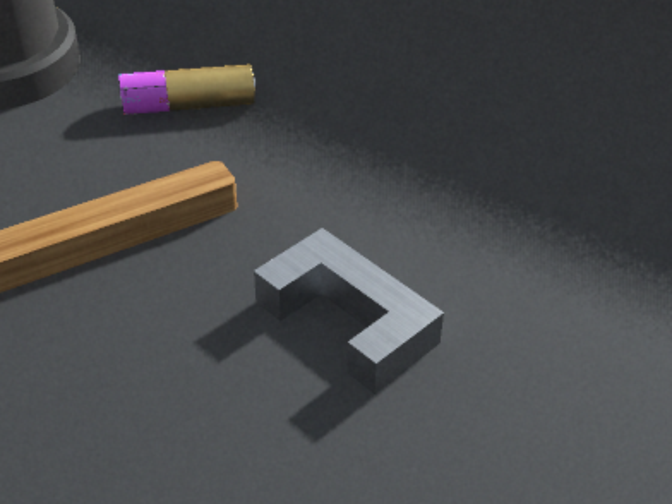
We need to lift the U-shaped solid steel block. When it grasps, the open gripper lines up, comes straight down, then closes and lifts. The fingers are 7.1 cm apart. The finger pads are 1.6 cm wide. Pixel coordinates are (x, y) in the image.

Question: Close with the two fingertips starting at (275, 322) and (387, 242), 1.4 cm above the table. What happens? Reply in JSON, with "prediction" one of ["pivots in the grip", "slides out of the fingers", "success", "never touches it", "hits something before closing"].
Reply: {"prediction": "success"}
